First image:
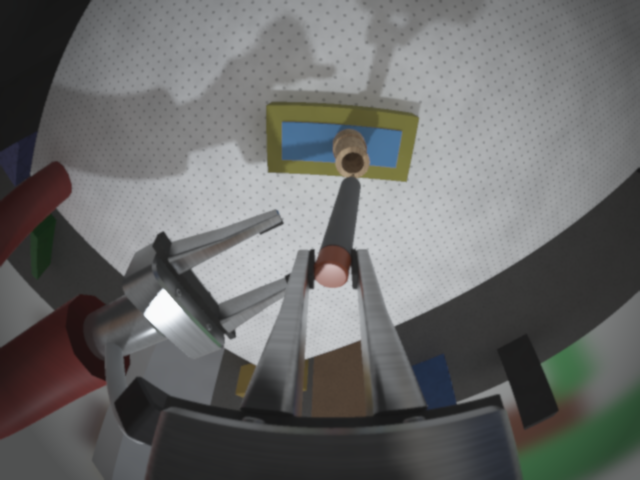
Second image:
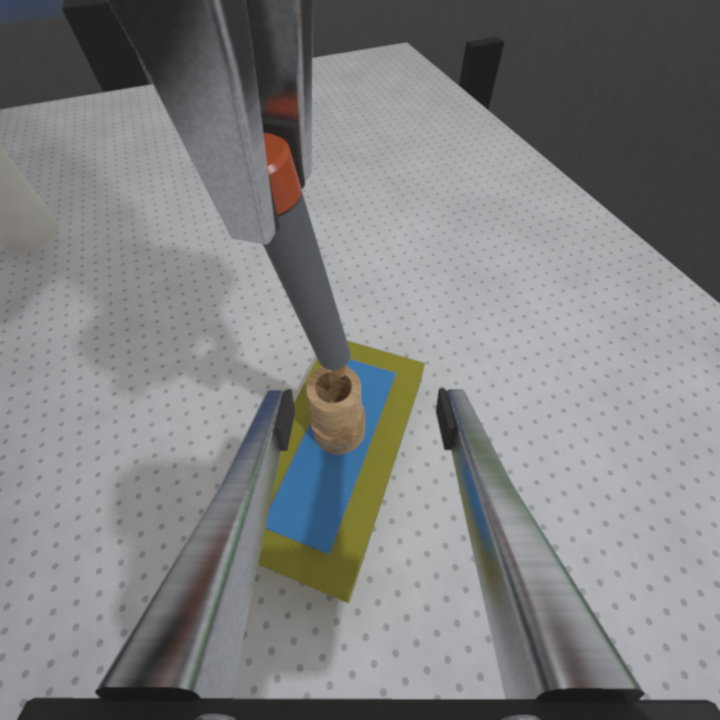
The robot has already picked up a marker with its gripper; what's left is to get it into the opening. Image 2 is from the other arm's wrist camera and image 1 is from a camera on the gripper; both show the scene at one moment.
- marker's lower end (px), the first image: [353, 174]
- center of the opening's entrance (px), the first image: [352, 163]
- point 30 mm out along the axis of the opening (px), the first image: [355, 177]
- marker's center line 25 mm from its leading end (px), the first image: [350, 186]
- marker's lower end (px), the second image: [343, 378]
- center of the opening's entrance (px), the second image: [333, 386]
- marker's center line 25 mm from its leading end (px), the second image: [334, 355]
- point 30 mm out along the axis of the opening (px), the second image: [329, 353]
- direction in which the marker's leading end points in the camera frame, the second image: [0.12, 0.44, 0.89]
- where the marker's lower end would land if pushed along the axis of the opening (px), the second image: [344, 389]
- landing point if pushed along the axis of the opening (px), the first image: [352, 169]
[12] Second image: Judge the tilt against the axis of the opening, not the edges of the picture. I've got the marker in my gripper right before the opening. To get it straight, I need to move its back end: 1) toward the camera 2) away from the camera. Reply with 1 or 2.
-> 2
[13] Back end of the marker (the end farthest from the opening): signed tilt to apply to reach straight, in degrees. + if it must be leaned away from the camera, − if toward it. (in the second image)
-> 6°
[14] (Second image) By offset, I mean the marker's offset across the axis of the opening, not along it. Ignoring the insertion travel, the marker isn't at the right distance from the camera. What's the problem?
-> It's too close to the camera.
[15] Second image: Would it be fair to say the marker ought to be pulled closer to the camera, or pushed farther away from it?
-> pushed
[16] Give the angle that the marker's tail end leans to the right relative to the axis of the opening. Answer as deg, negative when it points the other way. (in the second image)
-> -7
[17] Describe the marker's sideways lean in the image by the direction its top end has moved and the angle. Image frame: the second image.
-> Left, 7°
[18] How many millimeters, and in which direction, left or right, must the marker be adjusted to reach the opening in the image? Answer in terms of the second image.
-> 5.3 mm, left
